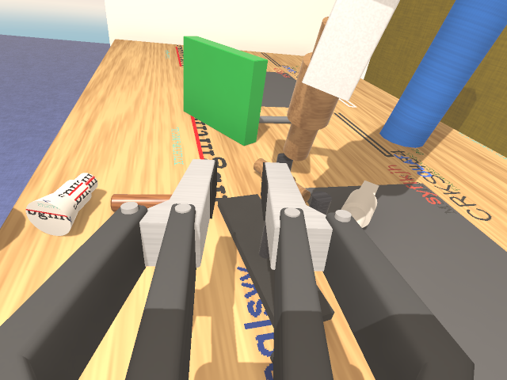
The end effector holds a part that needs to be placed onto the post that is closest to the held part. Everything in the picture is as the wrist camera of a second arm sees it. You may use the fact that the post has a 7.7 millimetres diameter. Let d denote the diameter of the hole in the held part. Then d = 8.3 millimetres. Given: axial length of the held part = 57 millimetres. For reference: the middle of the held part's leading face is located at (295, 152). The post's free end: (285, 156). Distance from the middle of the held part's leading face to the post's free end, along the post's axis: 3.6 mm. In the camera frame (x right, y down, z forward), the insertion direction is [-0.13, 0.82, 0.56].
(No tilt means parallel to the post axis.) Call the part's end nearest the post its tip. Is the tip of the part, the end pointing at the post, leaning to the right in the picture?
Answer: No

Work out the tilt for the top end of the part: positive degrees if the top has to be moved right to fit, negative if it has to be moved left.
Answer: -5.0°

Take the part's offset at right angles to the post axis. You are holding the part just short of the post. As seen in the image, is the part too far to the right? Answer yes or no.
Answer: Yes

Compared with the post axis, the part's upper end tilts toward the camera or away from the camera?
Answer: toward

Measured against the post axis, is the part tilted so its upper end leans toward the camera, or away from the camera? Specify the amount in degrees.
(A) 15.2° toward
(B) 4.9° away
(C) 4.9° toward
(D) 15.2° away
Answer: A
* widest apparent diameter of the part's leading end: 26 px
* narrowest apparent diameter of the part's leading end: 17 px
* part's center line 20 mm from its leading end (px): (308, 117)
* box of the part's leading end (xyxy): [283, 143, 307, 161]
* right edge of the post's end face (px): (293, 158)
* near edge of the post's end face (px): (284, 160)
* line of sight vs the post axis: 63.1°
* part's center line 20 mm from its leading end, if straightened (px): (305, 110)
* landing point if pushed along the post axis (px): (293, 159)
